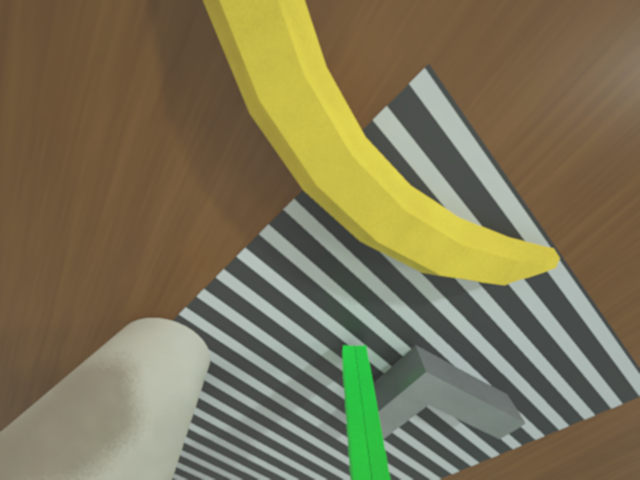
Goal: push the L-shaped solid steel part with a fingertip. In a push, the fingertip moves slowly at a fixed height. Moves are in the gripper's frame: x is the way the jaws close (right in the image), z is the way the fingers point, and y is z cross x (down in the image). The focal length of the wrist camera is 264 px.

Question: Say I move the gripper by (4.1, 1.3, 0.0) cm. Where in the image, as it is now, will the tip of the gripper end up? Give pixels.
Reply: (428, 372)

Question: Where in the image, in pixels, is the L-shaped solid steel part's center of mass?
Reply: (428, 398)

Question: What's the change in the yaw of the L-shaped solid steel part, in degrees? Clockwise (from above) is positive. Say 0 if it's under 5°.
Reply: 16
